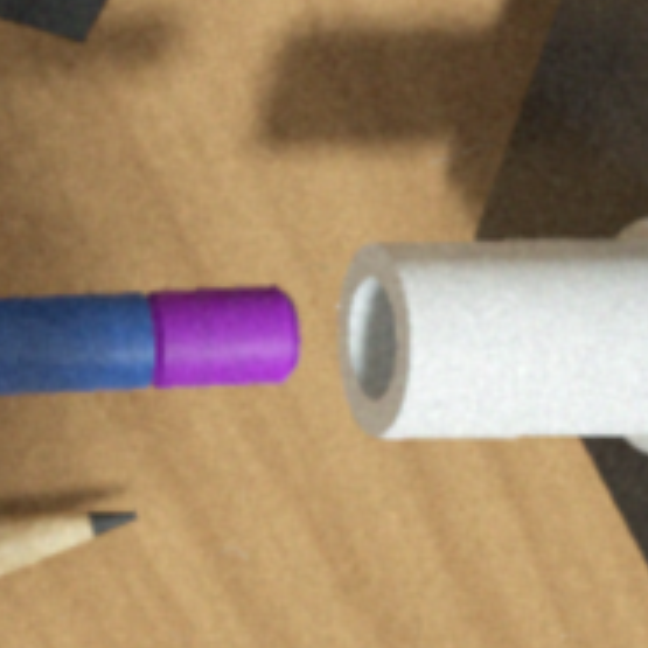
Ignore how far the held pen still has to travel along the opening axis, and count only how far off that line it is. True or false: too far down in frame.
False
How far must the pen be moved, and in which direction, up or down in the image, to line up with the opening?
0.7 mm down
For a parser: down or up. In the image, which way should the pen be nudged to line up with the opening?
down
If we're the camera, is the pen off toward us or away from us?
toward us
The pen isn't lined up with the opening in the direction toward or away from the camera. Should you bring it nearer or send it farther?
Farther
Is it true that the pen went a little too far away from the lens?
No
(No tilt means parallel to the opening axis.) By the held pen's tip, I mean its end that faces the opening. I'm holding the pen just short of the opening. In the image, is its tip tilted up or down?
Up
